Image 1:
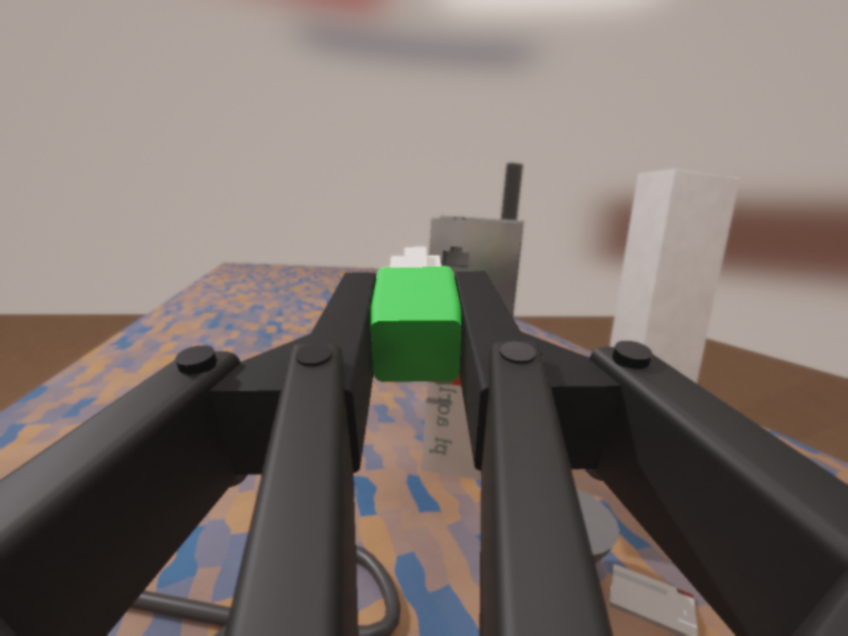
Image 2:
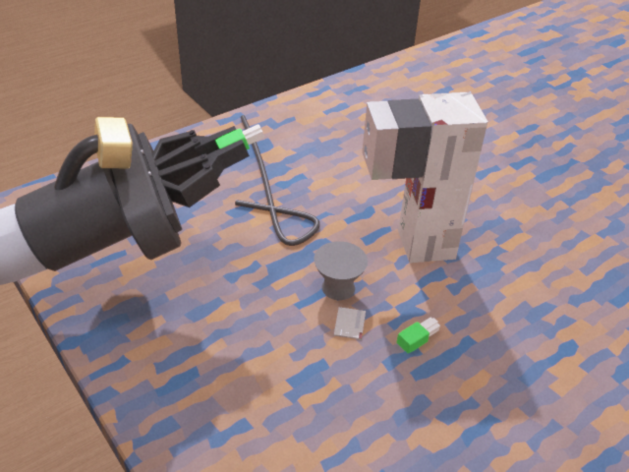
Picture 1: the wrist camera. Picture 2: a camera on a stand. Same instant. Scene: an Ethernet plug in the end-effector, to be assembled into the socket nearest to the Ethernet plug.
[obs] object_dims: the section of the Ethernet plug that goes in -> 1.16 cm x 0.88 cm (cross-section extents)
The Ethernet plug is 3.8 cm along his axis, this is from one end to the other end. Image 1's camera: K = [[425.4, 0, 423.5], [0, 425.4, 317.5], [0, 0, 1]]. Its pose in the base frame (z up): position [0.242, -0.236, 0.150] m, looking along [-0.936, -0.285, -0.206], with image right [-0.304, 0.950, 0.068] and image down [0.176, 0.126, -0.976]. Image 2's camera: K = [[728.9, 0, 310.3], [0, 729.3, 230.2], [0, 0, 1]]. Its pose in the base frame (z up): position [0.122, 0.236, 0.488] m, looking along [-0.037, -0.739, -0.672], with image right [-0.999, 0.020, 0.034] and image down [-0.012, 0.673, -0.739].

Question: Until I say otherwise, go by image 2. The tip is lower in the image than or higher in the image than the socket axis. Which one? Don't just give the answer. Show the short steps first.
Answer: Tip at (261, 130), socket at (368, 127)
Gap along the axis ≈ 91.1 mm
Pushed straight in, it lands at (368, 124)
Its miss has a component of 3.2 px up in the image
Scale that way ≈ 1.19 px/mm
Offset = 3.2 / 1.19 = 2.7 mm
So: Higher
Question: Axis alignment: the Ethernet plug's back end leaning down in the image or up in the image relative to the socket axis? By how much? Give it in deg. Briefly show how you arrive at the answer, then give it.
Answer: Tip at (261, 130)
10 mm back along its center line: (250, 135)
If it were straight, that would be at (249, 131)
The difference has a component of 4.4 px down in the image
At about 1.21 px/mm, that's 4.4 / 1.21 = 3.6 mm
Its back end leans asin(3.6 / 10) = 21° that way, so its tip points up in the image
So: 21° down
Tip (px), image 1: (415, 268)
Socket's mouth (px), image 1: (455, 259)
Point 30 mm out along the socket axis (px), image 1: (447, 263)
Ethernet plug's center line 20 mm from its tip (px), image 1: (415, 304)
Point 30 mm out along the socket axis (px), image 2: (333, 129)
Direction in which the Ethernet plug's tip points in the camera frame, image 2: [0.90, -0.43, 0.08]
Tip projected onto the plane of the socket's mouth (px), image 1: (455, 252)
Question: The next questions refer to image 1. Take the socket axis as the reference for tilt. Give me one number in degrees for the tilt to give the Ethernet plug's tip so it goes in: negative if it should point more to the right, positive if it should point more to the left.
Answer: -11°
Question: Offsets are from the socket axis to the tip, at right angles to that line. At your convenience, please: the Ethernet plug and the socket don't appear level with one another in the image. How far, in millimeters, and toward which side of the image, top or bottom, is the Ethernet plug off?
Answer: Toward the top, 3.0 mm
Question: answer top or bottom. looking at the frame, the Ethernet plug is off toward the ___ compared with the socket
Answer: top
